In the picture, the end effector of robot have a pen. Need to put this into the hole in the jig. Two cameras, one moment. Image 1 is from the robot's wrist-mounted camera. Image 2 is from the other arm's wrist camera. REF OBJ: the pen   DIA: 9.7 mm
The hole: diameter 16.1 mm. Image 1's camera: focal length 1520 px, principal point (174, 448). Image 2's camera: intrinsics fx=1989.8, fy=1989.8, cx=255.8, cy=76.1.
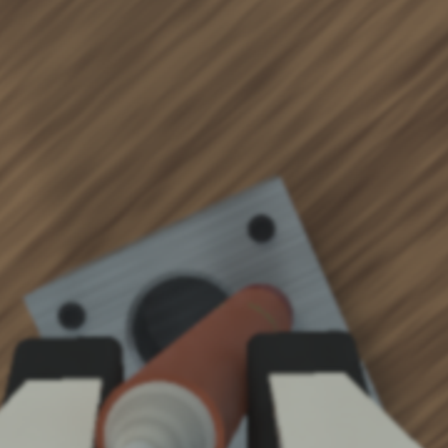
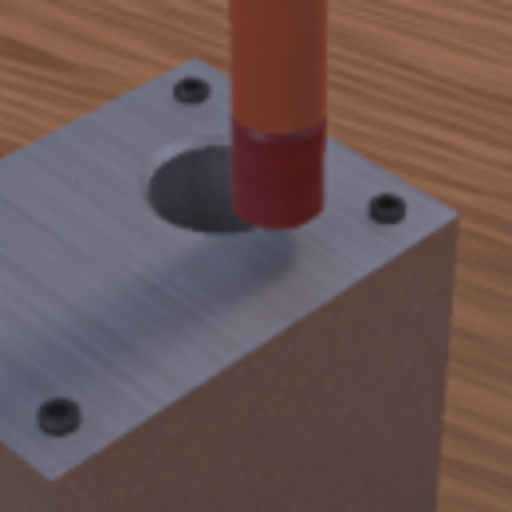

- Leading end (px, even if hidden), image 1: (260, 316)
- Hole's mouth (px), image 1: (186, 331)
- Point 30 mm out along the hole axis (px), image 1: (175, 356)
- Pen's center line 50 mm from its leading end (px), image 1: (230, 353)
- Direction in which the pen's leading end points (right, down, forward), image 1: [0.12, -0.17, 0.98]
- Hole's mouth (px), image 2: (220, 182)
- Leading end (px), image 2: (278, 210)
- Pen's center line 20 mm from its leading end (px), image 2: (278, 42)
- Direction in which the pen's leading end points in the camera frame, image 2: [0.00, 0.87, 0.50]
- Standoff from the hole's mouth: 3.6 mm
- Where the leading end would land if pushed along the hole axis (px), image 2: (277, 237)
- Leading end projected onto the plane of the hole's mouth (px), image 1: (260, 313)
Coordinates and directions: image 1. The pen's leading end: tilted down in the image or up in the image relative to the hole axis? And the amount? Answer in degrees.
Down, 1°
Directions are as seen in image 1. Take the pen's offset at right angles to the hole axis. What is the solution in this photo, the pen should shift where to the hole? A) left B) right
A
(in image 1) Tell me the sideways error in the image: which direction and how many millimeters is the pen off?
Right, 11.0 mm
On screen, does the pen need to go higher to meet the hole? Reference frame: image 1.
No
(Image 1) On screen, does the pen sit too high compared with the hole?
Yes
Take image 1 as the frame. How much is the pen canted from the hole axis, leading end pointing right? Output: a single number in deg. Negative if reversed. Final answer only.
4
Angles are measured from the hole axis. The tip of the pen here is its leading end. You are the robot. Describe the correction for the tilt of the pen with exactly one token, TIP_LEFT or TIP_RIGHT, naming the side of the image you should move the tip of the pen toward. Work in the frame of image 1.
TIP_LEFT
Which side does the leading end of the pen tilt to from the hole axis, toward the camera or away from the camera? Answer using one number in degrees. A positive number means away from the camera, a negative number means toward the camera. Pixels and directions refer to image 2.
-4
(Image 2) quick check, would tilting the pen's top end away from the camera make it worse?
yes
